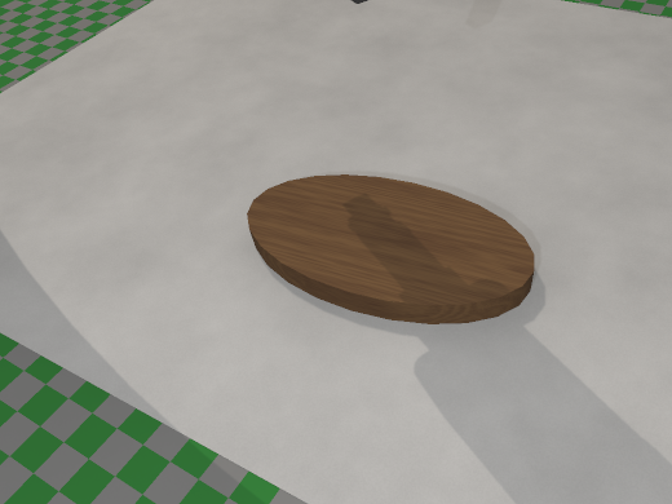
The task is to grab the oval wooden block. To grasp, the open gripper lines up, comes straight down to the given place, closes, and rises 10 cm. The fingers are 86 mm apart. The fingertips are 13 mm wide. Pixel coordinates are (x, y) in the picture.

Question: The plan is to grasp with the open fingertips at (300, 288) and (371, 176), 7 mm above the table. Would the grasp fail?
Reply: No
